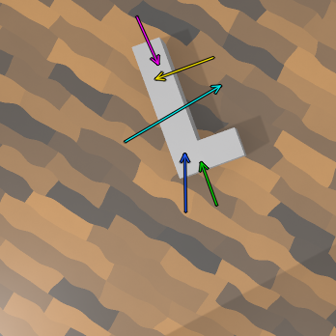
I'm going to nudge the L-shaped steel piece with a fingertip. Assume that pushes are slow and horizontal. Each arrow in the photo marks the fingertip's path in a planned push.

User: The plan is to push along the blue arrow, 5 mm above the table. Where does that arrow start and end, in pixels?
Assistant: From (185, 211) to (184, 154)

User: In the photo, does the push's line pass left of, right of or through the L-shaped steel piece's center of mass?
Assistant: Through it

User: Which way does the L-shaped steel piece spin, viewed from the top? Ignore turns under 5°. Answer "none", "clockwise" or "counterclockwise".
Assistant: none
